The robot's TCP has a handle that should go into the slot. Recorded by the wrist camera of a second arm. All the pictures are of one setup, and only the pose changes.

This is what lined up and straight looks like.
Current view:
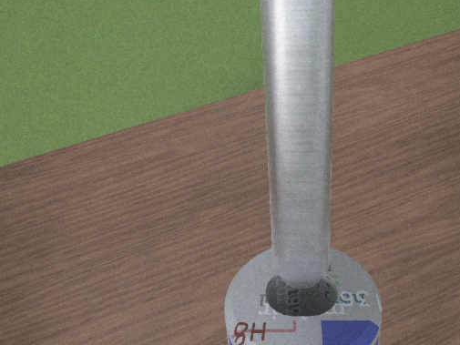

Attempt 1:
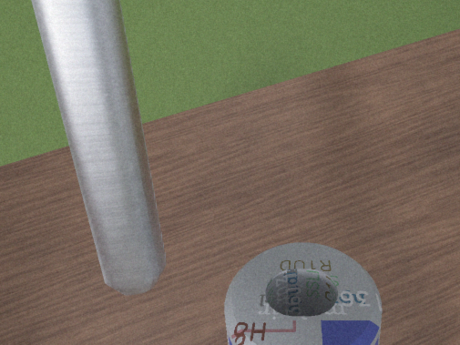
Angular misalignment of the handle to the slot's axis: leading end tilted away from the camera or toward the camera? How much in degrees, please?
0°
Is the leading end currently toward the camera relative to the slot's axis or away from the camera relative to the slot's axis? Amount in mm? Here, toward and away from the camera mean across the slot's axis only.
Away, 10.7 mm
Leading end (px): [139, 284]
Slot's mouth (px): [301, 290]

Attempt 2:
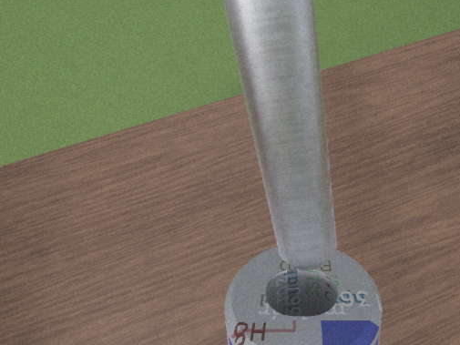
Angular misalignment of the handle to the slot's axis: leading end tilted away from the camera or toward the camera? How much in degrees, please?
Away, 10°
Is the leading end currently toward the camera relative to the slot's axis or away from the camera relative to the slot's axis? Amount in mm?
Toward, 0.1 mm
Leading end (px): [309, 258]
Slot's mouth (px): [301, 290]

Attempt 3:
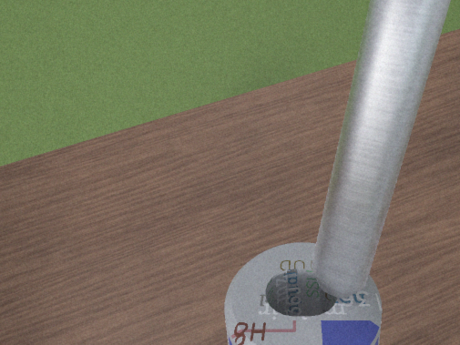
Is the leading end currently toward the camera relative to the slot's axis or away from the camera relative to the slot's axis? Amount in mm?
Away, 0.7 mm
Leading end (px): [334, 286]
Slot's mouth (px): [301, 290]

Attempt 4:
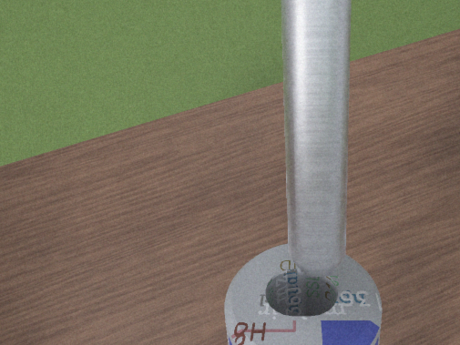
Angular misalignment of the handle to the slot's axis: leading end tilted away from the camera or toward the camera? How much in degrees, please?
Toward, 4°
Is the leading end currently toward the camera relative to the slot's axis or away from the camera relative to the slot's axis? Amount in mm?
Away, 0.2 mm
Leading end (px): [316, 267]
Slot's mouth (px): [301, 290]

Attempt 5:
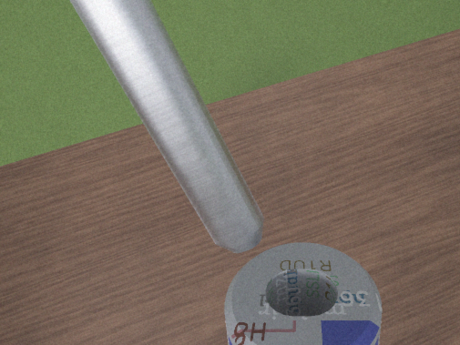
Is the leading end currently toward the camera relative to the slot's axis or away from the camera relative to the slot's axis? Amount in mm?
Away, 5.6 mm
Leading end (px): [247, 243]
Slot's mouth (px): [301, 290]

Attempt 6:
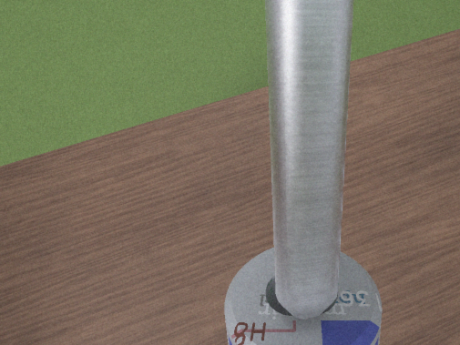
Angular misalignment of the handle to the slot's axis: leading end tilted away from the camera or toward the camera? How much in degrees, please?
Away, 2°
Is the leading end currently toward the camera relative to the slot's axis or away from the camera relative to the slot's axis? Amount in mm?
Toward, 5.7 mm
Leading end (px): [306, 305]
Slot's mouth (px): [301, 290]

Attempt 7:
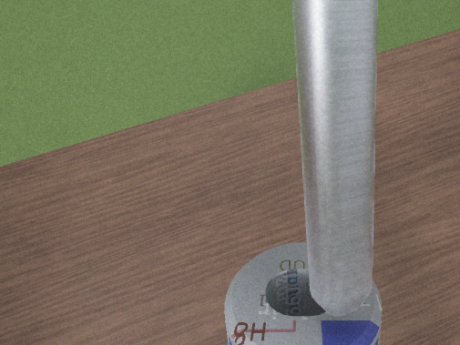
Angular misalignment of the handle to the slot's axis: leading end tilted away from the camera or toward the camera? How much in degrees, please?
Away, 1°
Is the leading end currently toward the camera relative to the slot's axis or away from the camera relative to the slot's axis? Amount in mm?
Toward, 5.9 mm
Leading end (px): [341, 302]
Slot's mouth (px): [301, 290]
